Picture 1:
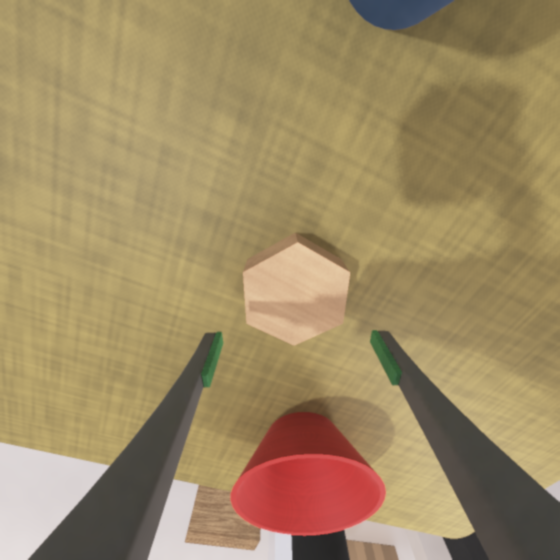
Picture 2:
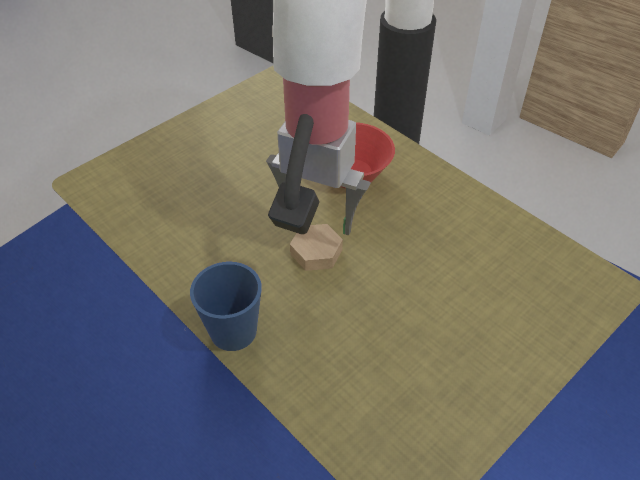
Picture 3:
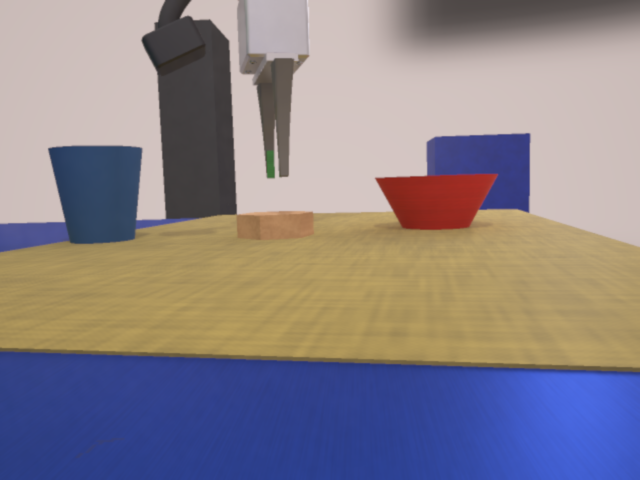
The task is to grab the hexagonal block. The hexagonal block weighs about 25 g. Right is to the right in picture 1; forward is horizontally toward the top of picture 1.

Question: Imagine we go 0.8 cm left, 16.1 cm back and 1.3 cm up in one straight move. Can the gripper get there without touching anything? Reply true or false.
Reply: true
